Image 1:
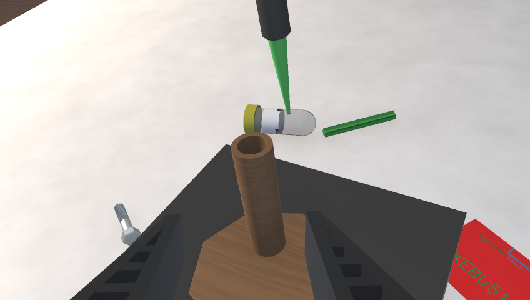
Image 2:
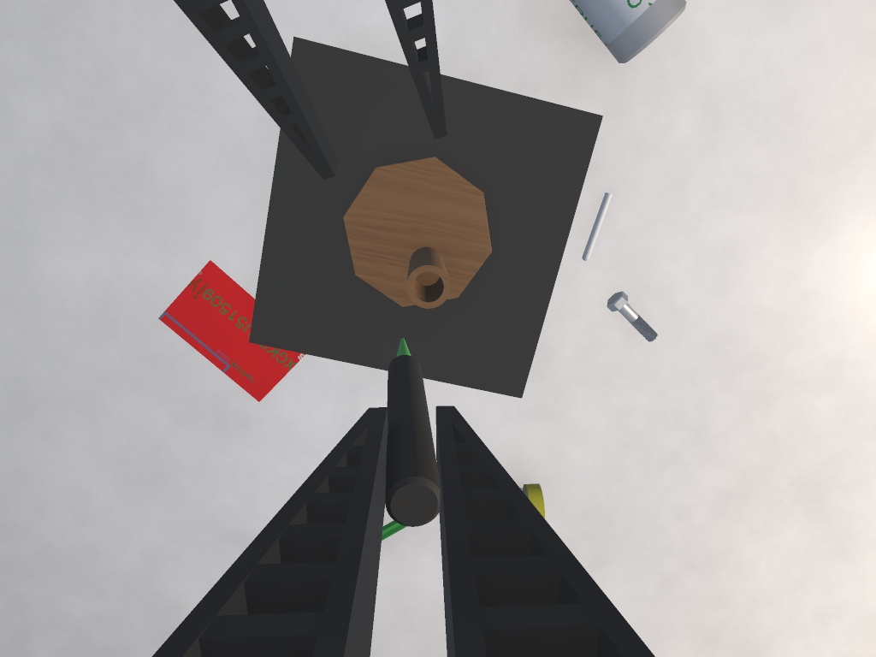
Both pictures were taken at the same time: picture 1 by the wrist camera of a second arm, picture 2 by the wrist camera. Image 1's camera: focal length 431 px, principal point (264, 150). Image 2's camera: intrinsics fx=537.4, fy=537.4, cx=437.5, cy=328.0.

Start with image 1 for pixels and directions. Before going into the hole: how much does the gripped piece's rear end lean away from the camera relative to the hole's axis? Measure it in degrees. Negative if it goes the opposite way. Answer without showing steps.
+1
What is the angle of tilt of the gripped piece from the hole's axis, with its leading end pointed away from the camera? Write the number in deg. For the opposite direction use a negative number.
-1
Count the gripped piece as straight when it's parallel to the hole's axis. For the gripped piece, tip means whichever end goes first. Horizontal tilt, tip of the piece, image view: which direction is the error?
Right
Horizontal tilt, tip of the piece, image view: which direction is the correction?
Left
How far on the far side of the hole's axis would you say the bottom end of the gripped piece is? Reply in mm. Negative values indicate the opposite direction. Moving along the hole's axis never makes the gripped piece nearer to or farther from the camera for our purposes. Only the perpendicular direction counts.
+16
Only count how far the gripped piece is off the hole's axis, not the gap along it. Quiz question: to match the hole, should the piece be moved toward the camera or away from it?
Toward it
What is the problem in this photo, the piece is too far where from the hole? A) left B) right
B
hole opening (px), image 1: (251, 144)
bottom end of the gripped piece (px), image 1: (288, 113)
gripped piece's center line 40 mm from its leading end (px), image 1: (275, 27)
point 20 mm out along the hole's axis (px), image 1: (245, 104)
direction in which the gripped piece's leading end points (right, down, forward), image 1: [0.16, 0.77, 0.62]
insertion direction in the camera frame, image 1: [0.11, 0.77, 0.63]
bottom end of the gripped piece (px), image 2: (402, 339)
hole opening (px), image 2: (428, 287)
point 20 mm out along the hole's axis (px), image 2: (429, 297)
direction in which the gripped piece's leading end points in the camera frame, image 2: [-0.08, -0.26, 0.96]
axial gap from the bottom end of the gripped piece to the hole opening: 2 mm
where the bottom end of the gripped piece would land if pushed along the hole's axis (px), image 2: (402, 338)
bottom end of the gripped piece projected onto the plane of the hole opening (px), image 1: (289, 117)
